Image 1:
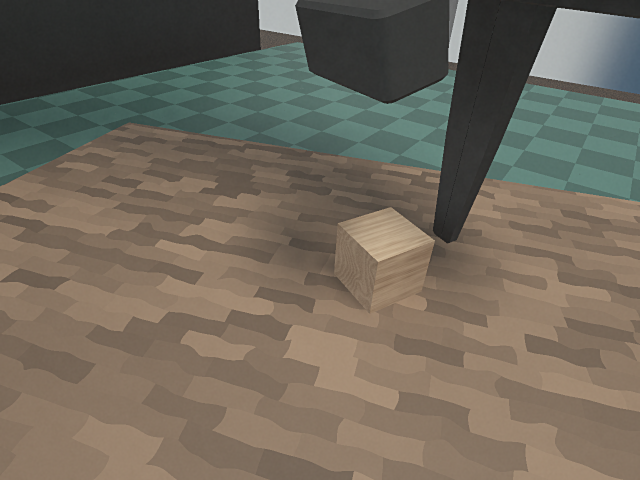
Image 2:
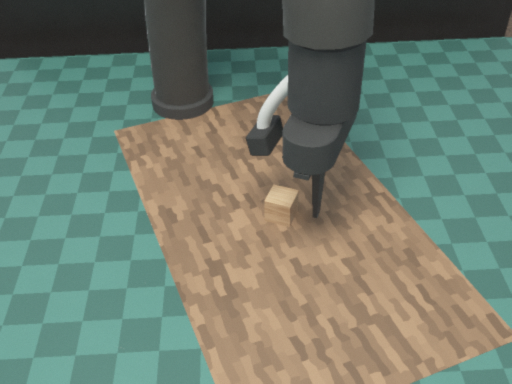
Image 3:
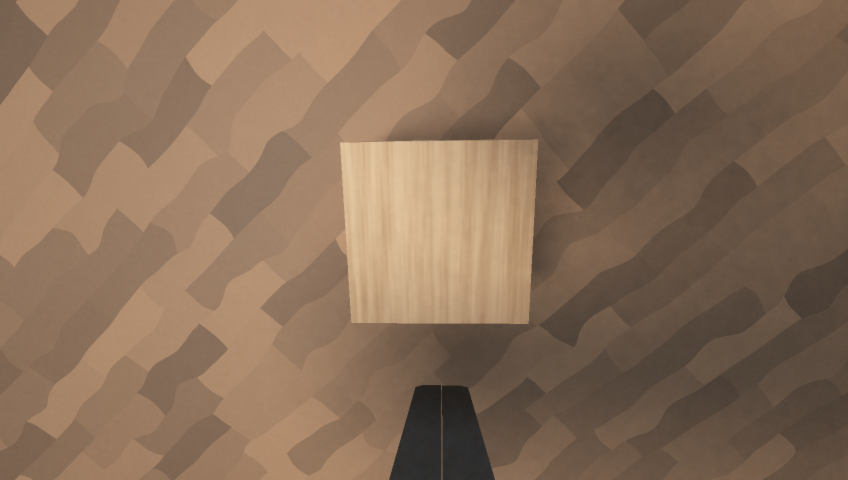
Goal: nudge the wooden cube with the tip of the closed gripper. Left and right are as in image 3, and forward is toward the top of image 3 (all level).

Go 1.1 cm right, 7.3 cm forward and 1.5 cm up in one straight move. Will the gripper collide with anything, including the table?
Yes
